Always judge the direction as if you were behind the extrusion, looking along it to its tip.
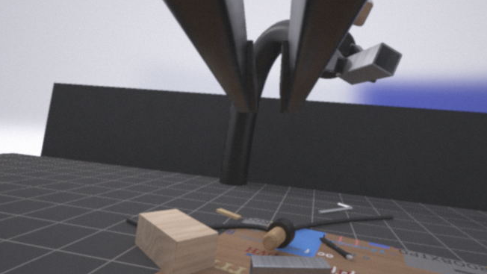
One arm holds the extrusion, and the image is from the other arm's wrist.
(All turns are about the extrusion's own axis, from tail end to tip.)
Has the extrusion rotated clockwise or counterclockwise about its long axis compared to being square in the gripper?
counterclockwise

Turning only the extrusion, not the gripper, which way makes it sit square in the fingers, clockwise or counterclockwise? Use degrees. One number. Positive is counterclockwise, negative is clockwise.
-13
